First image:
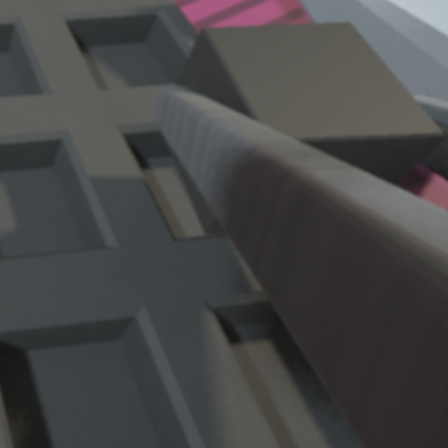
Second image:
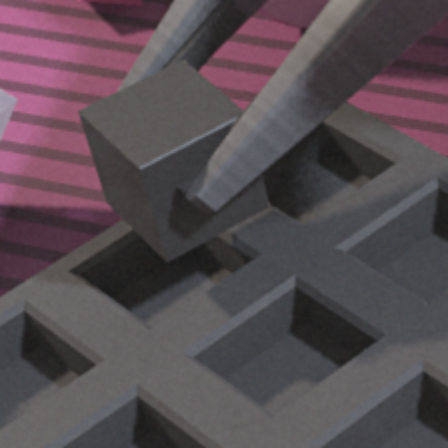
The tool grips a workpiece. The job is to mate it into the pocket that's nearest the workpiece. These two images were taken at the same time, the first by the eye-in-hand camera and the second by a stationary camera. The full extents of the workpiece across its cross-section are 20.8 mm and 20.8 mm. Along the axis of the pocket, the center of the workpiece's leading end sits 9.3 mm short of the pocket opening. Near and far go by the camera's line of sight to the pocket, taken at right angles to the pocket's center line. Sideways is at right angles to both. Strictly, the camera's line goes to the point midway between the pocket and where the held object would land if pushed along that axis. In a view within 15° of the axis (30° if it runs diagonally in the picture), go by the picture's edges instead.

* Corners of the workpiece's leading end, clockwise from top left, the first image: (157, 125), (282, 120), (349, 230), (203, 235)
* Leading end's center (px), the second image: (188, 206)

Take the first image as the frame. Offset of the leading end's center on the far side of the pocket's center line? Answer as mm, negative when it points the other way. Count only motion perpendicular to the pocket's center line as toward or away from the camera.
-6

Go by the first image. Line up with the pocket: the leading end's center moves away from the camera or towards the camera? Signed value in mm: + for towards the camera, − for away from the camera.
-6
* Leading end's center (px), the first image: (246, 173)
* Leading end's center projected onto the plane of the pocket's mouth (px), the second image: (201, 245)
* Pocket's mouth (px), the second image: (164, 262)
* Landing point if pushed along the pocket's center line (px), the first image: (221, 207)
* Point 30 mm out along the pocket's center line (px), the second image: (119, 130)

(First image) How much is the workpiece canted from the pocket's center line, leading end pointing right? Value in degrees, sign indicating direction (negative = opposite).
2

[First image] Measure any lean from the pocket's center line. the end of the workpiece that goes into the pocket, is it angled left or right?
right
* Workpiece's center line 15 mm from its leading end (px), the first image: (289, 109)

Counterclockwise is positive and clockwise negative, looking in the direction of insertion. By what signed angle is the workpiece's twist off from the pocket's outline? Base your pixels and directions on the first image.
-6°

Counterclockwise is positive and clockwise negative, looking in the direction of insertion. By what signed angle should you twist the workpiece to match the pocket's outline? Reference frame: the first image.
+6°
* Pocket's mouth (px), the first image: (209, 172)

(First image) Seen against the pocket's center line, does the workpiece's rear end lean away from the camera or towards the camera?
Towards

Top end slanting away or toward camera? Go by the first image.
toward
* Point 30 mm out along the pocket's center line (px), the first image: (297, 42)
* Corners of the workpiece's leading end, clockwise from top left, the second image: (107, 204), (207, 152), (270, 208), (167, 263)

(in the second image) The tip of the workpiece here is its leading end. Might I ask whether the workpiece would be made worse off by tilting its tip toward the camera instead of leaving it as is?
No

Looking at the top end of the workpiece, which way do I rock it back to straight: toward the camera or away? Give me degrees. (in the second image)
Away from the camera, 3°
